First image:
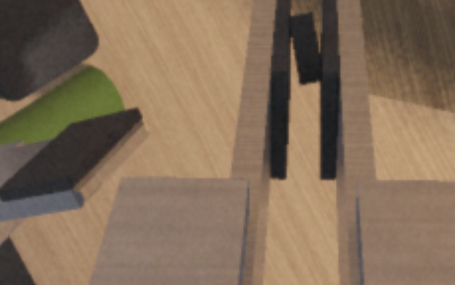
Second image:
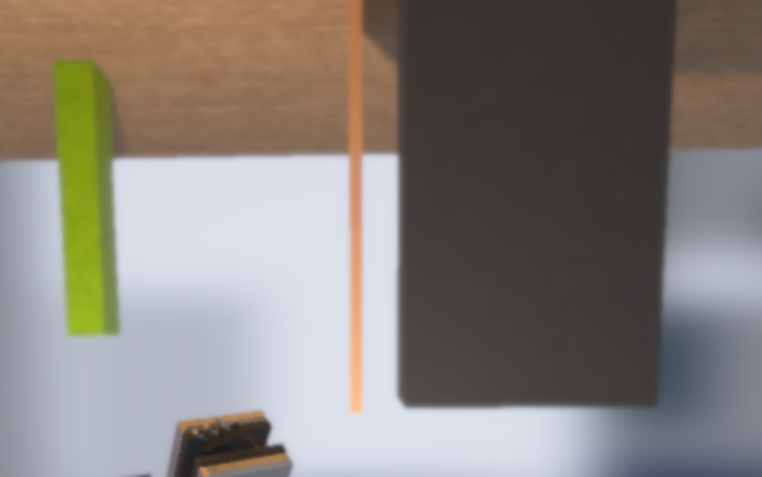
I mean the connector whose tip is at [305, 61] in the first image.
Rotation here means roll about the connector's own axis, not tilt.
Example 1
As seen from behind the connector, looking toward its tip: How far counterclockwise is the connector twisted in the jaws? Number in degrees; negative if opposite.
12
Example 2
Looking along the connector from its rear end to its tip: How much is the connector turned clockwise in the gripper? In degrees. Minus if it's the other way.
-12
